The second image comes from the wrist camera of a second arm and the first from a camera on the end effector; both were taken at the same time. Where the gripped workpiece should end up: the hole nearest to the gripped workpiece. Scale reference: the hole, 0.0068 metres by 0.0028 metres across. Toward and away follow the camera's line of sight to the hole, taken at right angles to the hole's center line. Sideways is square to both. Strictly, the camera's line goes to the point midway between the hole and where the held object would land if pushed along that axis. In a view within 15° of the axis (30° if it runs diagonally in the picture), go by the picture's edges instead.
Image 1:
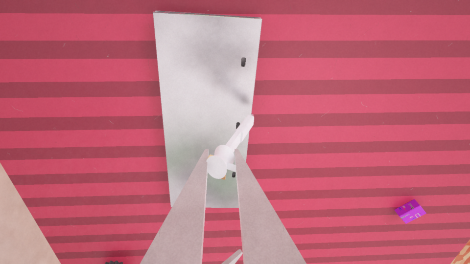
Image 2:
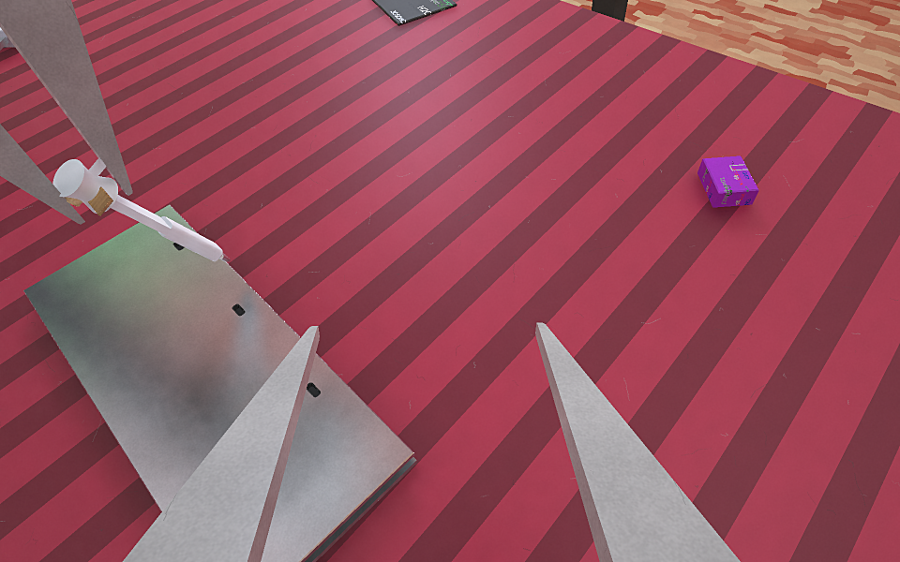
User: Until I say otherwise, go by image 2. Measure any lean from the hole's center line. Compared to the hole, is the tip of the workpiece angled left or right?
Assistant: Right.
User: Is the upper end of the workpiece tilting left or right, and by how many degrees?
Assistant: Left, 23 degrees
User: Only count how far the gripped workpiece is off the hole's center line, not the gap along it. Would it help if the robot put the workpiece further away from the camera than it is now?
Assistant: No
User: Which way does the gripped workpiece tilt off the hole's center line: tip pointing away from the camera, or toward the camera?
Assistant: Away
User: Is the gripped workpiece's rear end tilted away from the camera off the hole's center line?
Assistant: No
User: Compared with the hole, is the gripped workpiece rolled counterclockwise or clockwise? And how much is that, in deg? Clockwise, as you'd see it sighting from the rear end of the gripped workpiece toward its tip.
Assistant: Clockwise, 1°
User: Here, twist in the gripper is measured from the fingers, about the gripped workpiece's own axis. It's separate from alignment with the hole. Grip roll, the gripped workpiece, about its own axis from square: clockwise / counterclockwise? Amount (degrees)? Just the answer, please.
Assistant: Clockwise, 4°
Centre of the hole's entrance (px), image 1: (237, 125)
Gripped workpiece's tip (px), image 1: (253, 116)
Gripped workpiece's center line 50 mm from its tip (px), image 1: (231, 146)
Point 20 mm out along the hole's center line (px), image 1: (239, 137)
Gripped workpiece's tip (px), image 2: (227, 258)
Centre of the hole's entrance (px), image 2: (238, 309)
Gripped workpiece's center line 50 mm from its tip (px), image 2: (132, 210)
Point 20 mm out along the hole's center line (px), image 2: (220, 283)
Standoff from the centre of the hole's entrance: 0.0131 m
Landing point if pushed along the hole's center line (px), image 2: (238, 276)
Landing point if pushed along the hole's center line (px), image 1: (251, 109)
